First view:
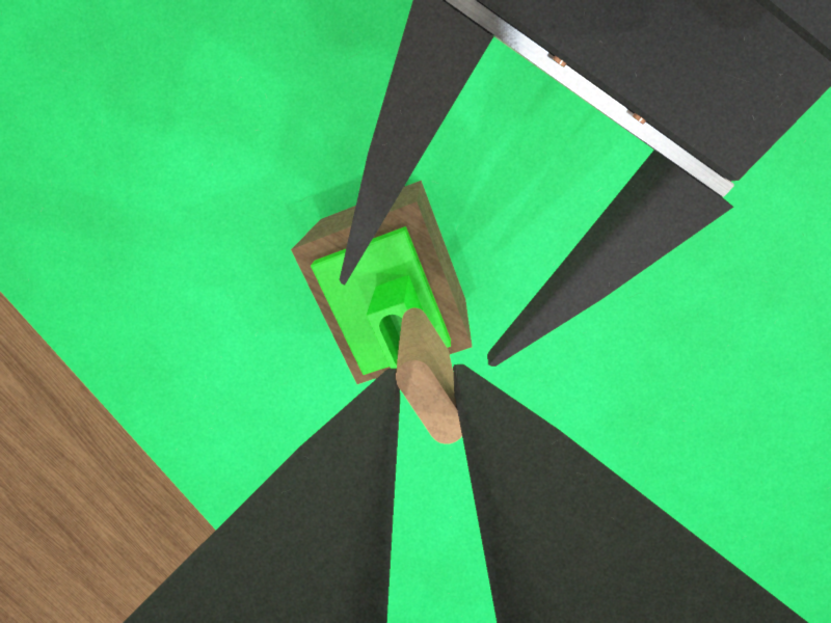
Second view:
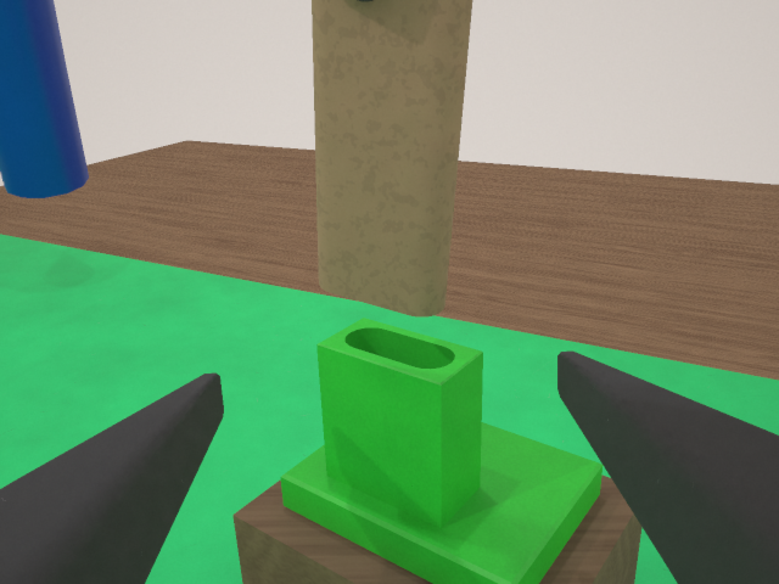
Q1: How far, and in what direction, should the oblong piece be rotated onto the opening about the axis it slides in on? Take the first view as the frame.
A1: 11.2 degrees clockwise
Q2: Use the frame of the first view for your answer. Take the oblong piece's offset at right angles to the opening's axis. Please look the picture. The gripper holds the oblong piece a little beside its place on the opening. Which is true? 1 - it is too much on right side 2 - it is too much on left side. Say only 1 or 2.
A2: 1
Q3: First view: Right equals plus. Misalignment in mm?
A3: 11.6 mm
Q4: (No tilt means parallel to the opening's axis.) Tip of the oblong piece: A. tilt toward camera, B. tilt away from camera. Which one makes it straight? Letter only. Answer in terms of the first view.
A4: A
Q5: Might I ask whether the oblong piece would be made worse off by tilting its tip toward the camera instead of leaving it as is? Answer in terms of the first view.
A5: No
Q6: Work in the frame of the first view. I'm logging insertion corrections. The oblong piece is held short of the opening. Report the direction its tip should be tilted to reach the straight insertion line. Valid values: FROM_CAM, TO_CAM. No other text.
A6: TO_CAM
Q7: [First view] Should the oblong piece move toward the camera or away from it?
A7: away
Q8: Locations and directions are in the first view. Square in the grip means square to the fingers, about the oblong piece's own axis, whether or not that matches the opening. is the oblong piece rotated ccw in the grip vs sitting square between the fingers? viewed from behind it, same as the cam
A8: yes
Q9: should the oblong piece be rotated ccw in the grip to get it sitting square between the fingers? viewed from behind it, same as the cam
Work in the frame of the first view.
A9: no
